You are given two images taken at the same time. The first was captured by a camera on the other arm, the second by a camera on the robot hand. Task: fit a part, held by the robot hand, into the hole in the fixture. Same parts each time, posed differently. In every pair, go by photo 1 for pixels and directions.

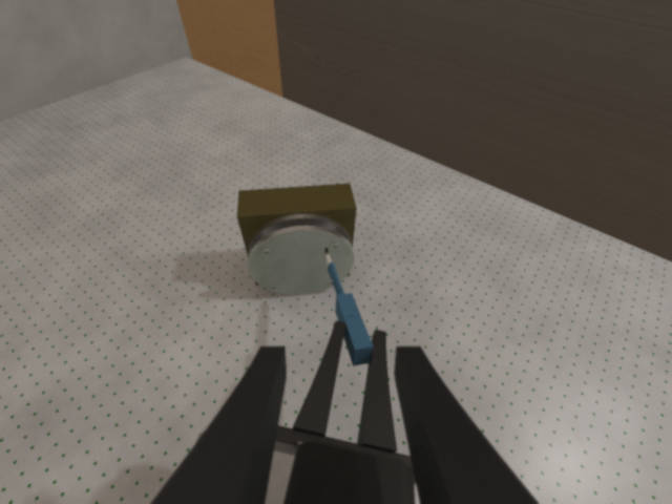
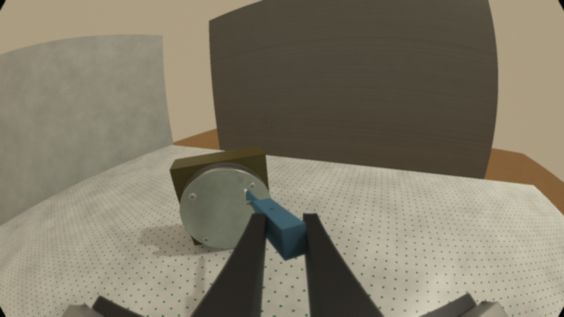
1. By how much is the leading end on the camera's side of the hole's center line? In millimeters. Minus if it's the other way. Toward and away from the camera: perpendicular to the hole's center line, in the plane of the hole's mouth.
7.4

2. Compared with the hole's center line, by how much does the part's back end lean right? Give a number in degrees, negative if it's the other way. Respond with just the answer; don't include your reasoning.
6.8
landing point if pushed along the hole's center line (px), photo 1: (325, 244)

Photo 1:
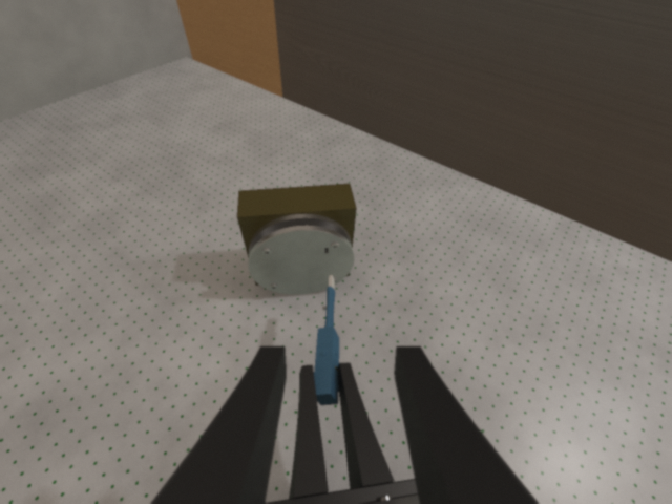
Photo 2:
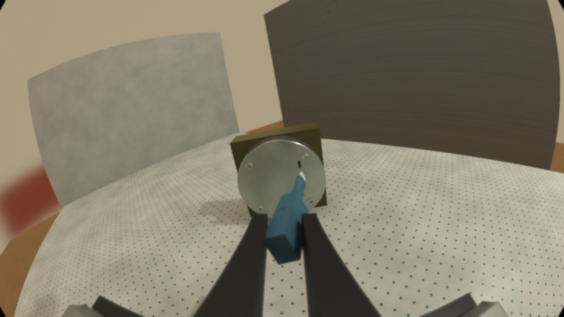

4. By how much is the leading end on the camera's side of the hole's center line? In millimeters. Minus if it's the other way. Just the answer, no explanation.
1.1

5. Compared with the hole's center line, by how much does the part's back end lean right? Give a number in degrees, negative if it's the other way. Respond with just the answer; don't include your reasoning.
-9.2
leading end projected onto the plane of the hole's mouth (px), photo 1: (327, 249)

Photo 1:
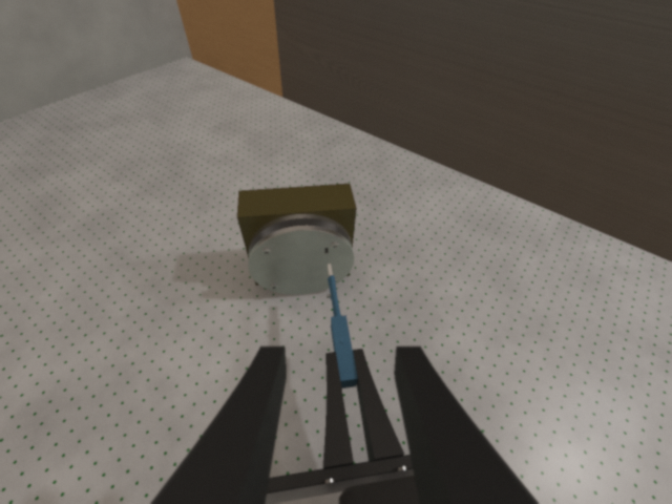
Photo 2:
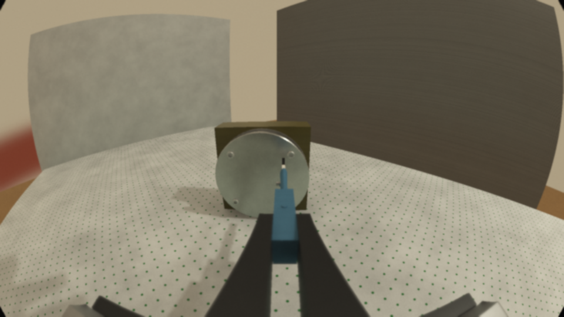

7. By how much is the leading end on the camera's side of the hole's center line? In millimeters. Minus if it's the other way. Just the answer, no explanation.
0.0

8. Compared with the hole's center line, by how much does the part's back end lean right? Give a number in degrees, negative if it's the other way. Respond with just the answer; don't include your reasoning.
0.0
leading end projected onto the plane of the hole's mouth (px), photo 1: (326, 250)
